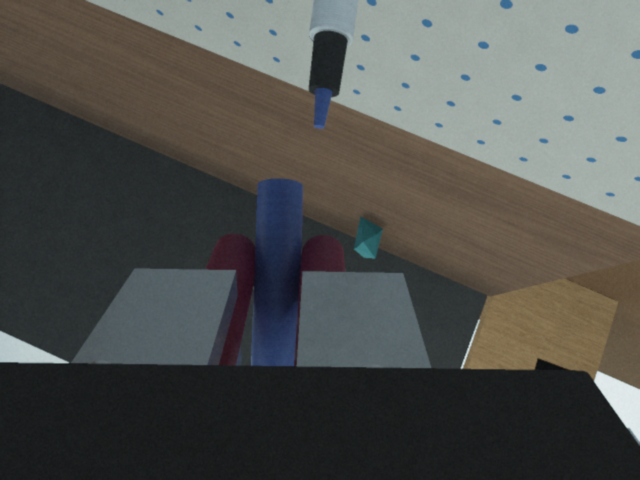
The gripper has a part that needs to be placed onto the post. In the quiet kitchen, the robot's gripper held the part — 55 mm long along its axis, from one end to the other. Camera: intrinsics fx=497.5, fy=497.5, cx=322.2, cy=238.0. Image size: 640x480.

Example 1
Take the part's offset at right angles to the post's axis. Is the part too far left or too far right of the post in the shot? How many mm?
Left, 8.1 mm

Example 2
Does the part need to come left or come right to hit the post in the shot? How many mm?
Right, 8.1 mm

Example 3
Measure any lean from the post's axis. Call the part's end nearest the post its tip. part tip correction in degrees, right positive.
6

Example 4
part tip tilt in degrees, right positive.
-6

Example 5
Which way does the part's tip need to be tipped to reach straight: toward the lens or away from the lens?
Toward the lens, by 4°.
